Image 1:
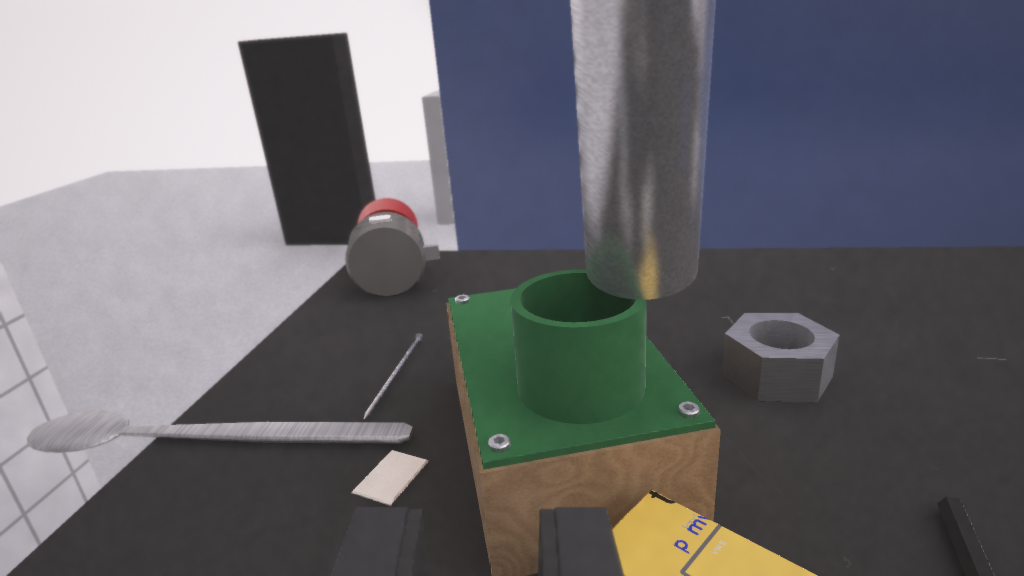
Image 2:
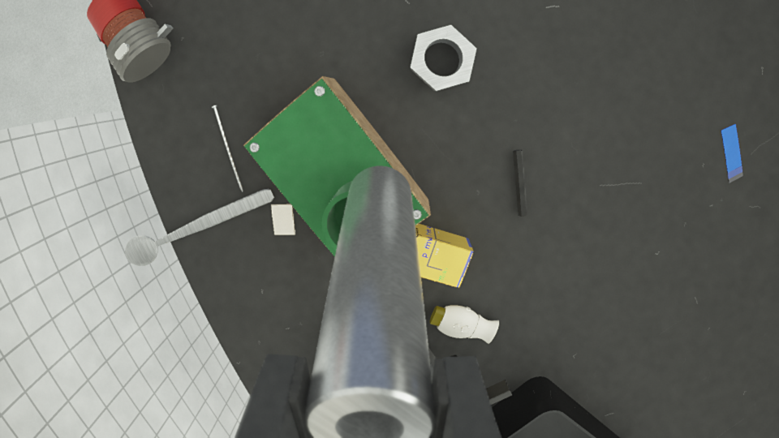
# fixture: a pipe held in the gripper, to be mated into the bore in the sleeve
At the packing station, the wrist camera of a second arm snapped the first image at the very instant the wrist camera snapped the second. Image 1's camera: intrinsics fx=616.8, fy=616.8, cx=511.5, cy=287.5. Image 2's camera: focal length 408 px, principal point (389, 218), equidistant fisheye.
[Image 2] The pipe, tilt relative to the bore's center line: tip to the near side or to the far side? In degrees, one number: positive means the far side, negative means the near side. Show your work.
Tip at (380, 195)
50 mm back along its center line: (377, 244)
If it were straight, that would be at (371, 224)
The difference has a component of 18.3 px to the far side
At about 2.27 px/mm, that's 18.3 / 2.27 = 8.1 mm
Its tail end leans asin(8.1 / 50) = 9° that way, so its tip points to the near side
Final answer: -9

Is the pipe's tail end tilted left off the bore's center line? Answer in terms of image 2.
no

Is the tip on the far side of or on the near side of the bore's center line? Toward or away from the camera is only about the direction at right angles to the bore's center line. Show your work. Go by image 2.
Image 2: tip at (380, 195), bore at (356, 225)
Image 1: tip at (641, 267), bore at (577, 295)
Let g be the gap along the axis, d the offset away from image 2's camera, and s the offset to the right in image 2
s ≈ 6.5 mm
In image 2 it looks -19.4 mm out along the axis: 0.33 g + 0.94 d - 0.04 s = -19.4
In image 1 it looks 8.0 mm out along the axis: 0.91 g - 0.32 d - 0.28 s = 8.0
Solving: g = 3.2 mm, d = -21.5 mm
Final answer: near side
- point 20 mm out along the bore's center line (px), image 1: (575, 229)
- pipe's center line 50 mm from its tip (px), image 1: (641, 103)
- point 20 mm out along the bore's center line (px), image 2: (351, 237)
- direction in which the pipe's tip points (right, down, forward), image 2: [0.00, -0.47, 0.88]
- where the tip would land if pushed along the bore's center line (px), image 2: (380, 193)
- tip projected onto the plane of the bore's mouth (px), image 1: (640, 277)
